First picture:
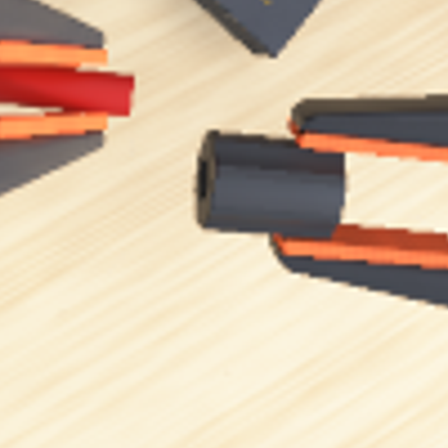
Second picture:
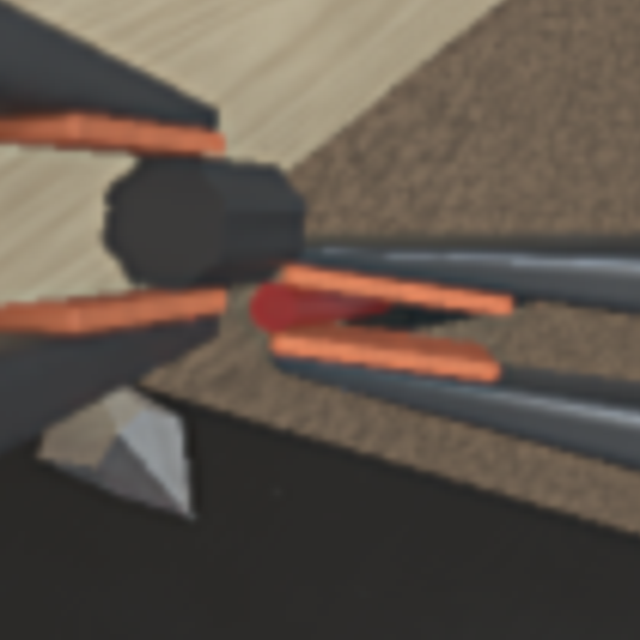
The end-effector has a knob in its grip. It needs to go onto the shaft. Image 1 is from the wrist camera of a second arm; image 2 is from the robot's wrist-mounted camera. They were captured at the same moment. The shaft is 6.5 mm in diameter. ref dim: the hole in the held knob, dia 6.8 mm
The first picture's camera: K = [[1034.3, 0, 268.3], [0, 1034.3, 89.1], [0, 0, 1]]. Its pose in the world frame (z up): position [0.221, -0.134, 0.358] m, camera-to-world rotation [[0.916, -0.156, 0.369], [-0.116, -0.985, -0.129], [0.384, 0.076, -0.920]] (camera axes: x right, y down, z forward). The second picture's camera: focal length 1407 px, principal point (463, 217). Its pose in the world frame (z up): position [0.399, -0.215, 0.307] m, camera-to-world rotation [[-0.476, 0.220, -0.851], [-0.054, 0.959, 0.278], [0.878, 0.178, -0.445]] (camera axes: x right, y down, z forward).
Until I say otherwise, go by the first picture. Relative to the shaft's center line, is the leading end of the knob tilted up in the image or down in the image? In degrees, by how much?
0 deg

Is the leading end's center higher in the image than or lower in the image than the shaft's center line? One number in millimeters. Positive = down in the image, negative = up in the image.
11.6

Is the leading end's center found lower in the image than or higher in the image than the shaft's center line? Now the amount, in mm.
Lower, 11.6 mm
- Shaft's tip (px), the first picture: (130, 95)
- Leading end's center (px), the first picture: (203, 179)
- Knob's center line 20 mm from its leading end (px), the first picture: (327, 190)
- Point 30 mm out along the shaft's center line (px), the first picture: (320, 115)
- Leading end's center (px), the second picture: (251, 222)
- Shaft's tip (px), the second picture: (272, 307)
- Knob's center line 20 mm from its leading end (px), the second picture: (164, 222)
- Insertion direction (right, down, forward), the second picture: [0.30, 0.00, 0.95]
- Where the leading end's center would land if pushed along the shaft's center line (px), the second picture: (294, 221)
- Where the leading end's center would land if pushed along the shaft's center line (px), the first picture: (122, 172)
